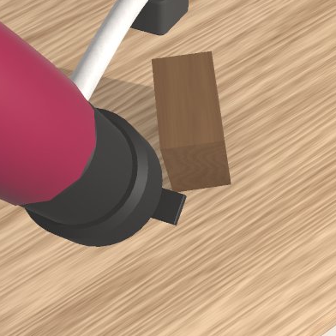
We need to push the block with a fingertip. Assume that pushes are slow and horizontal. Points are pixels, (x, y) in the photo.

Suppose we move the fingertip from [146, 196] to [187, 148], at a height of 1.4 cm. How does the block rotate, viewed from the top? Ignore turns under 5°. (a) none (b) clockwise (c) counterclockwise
c
